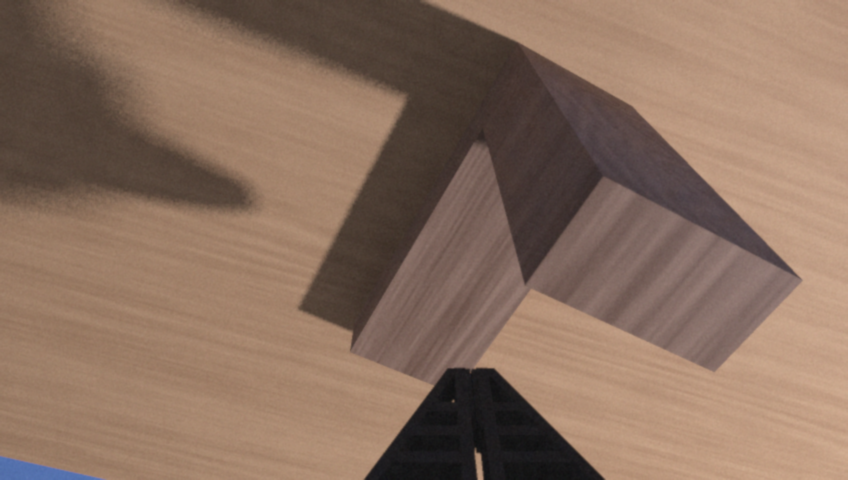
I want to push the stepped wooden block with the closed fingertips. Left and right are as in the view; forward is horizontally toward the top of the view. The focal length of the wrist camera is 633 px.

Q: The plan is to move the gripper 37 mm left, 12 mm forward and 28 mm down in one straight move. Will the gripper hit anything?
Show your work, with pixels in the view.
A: Path of the gripper's tip: [470, 380] to [299, 254]
Height above the table: 46 mm to 18 mm
Nothing is in the way.
Answer: No
